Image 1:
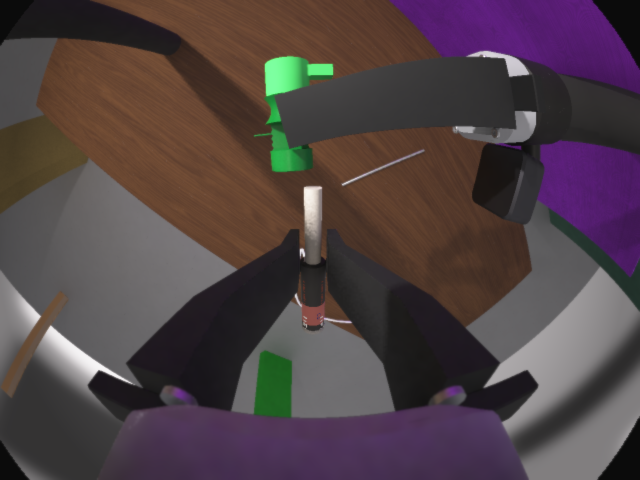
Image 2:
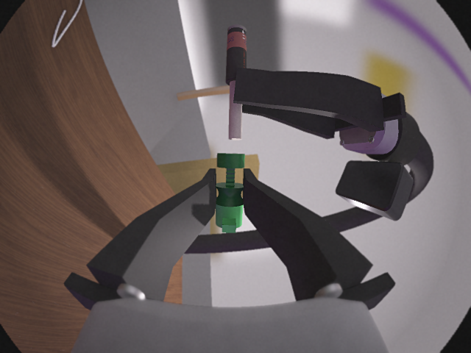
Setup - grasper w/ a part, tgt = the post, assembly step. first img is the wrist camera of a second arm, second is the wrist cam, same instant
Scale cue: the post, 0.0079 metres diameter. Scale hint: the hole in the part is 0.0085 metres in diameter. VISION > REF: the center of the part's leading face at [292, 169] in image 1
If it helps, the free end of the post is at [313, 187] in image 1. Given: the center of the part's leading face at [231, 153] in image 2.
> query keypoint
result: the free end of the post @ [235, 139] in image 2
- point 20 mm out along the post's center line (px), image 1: [313, 141]
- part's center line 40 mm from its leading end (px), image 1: [287, 79]
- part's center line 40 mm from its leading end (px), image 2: [229, 213]
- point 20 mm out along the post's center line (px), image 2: [234, 173]
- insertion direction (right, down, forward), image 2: [0.02, -0.99, -0.11]
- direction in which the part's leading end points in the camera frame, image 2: [0.03, -0.99, -0.16]
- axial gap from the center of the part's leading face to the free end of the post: 8.1 mm
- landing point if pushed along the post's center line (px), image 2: [231, 140]
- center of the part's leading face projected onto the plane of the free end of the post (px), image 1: [293, 187]
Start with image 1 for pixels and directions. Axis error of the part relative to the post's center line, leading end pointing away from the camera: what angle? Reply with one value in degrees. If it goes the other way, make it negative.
-1
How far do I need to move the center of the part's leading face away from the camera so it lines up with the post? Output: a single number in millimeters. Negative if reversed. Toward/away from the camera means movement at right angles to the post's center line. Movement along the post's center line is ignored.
-2.4
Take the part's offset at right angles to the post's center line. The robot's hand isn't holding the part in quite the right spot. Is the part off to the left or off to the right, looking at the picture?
It's off to the left.
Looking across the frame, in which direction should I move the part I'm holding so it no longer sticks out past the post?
To the right.
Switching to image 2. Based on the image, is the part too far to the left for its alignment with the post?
Yes
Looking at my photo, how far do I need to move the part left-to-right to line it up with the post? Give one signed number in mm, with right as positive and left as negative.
+2.3 mm
